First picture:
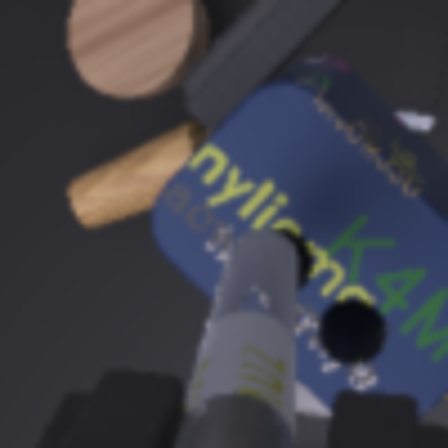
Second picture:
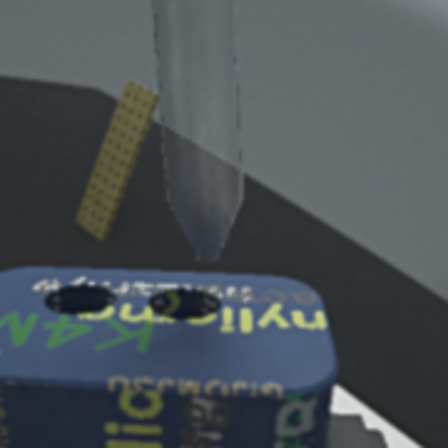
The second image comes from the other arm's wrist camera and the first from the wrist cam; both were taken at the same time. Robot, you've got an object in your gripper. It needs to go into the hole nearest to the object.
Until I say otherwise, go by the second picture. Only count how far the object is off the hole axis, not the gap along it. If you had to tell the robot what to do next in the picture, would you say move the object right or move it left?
I'd say move it left.
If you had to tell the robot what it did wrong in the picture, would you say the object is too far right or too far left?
I'd say it's too far right.
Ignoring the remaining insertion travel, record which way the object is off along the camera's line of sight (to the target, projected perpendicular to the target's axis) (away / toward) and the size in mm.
Toward, 1.8 mm
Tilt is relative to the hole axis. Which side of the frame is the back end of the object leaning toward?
Left
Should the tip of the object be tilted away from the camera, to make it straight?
No
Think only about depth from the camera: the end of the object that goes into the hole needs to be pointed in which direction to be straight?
Toward the camera
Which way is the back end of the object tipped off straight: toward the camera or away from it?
The back end is tipped toward the camera.
